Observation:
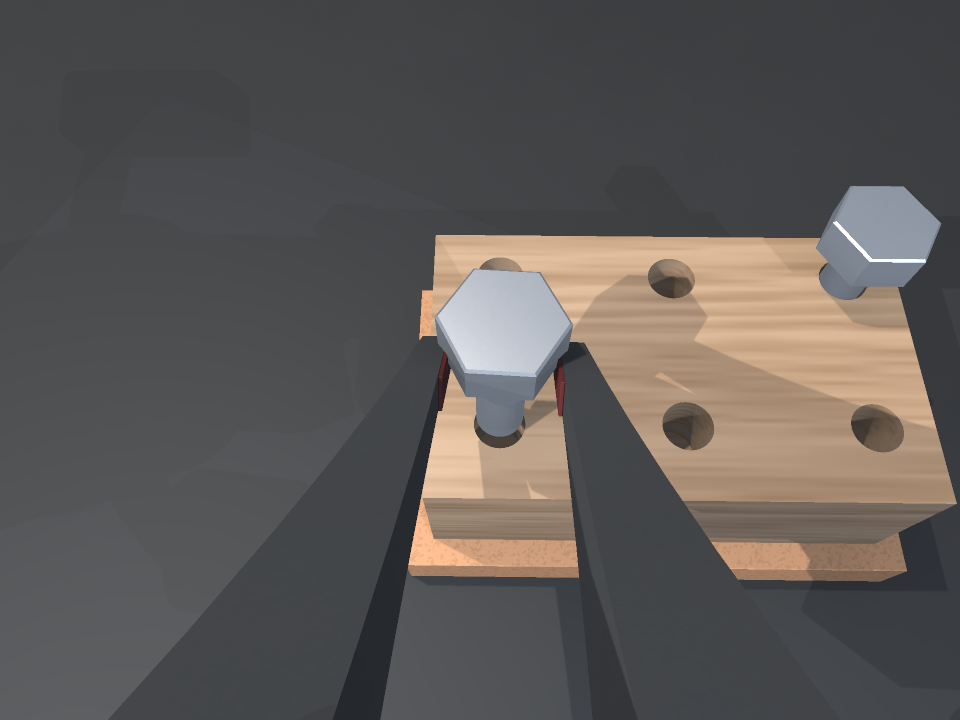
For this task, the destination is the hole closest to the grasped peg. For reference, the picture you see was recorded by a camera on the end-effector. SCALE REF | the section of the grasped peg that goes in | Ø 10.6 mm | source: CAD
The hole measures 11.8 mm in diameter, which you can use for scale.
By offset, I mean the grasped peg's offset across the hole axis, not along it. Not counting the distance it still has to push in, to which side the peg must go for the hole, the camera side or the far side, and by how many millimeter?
To the camera side, 0.8 mm.
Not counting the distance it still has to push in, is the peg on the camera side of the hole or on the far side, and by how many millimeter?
On the far side, 0.8 mm.
